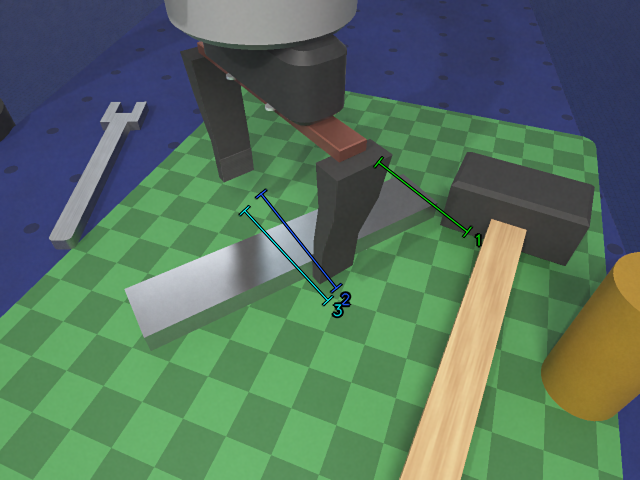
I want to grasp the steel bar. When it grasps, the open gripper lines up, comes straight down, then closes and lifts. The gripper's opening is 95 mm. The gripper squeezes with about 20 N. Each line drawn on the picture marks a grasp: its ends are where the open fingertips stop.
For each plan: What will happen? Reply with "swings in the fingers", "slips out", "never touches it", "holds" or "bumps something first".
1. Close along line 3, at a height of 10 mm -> holds
